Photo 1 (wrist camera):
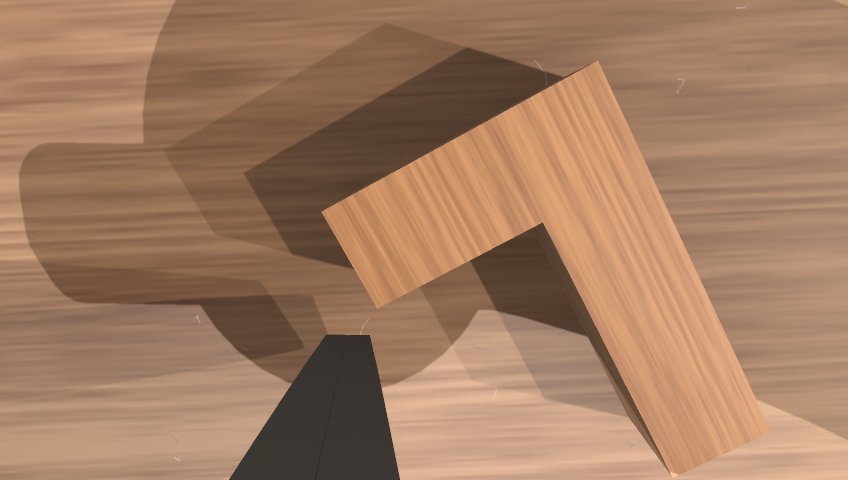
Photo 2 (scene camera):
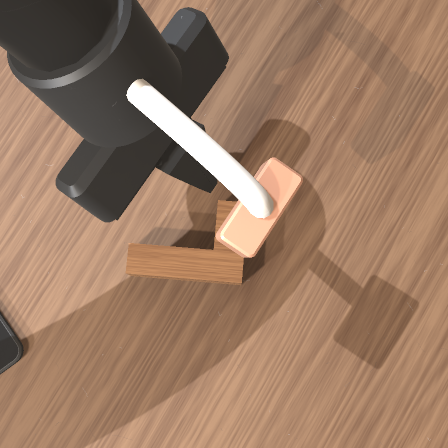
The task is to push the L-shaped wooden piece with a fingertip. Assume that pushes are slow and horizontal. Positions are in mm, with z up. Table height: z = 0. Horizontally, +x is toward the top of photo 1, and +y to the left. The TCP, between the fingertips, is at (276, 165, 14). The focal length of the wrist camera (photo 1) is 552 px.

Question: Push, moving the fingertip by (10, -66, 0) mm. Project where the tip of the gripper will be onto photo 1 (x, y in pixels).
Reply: (641, 317)

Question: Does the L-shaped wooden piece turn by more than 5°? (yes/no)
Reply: yes
